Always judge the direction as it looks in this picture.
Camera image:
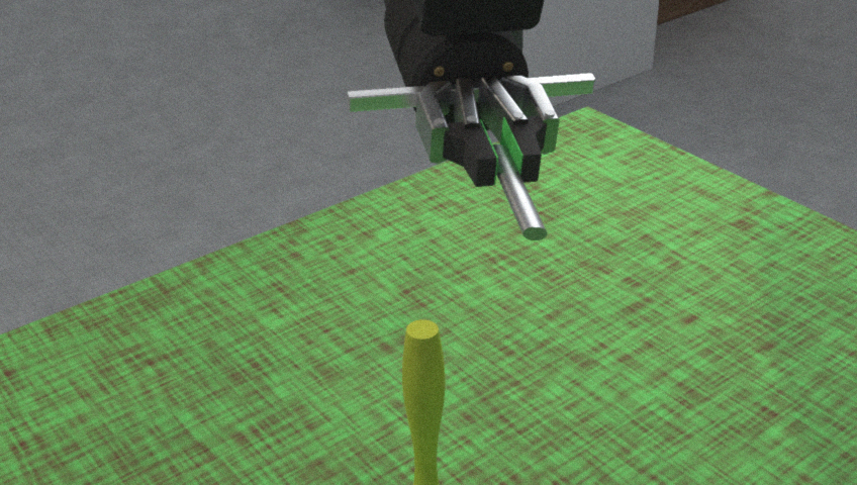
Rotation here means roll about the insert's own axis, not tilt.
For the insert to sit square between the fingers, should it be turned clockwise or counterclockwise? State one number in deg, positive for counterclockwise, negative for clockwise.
15.5
